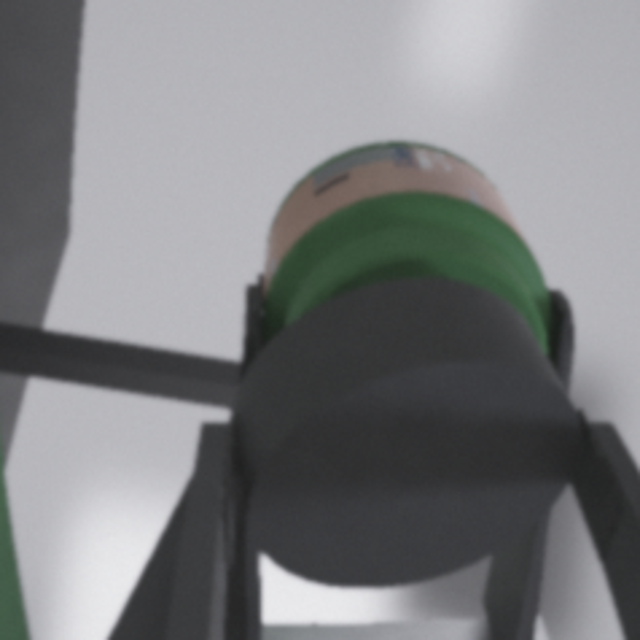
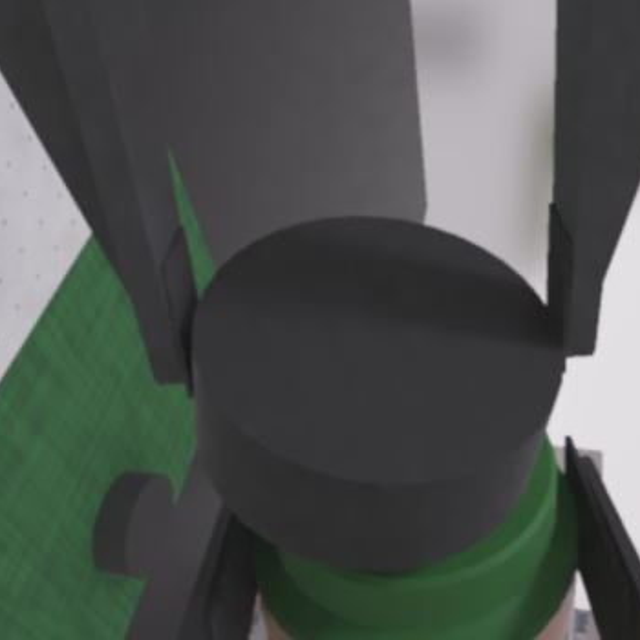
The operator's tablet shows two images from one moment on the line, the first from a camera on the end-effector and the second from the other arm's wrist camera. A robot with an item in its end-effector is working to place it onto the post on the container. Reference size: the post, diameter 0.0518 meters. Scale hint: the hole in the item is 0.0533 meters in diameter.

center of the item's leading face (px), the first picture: [390, 406]
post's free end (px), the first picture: [418, 372]
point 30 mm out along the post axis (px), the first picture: [440, 479]
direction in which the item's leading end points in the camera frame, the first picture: [-0.17, -0.71, 0.69]
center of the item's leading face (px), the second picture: [369, 410]
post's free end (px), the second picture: [410, 454]
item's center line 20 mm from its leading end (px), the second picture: [382, 325]
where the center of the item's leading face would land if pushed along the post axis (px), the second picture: [373, 456]
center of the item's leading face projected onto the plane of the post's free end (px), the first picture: [384, 371]

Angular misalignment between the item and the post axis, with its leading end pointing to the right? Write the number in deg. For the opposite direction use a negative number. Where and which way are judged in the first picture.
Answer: -7.8

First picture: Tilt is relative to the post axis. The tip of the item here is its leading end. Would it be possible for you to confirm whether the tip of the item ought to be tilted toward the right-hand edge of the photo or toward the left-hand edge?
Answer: It ought to be tilted toward the right-hand edge.

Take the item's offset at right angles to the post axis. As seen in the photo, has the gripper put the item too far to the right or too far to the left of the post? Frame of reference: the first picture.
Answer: It has put it too far to the left.

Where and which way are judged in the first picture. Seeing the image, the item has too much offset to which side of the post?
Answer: The left

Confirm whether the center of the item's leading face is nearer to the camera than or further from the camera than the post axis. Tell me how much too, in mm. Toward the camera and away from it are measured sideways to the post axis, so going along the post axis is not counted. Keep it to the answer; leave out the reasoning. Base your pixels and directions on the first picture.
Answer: nearer, 1.7 mm

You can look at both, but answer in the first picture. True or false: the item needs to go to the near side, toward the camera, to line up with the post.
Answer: False

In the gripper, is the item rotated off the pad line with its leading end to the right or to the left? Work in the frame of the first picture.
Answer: left

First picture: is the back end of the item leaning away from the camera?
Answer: yes

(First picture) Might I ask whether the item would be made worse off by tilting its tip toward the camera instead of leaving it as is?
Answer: Yes

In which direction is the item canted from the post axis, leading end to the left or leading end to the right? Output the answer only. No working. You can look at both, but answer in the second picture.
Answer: left

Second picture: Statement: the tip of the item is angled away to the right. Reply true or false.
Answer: false
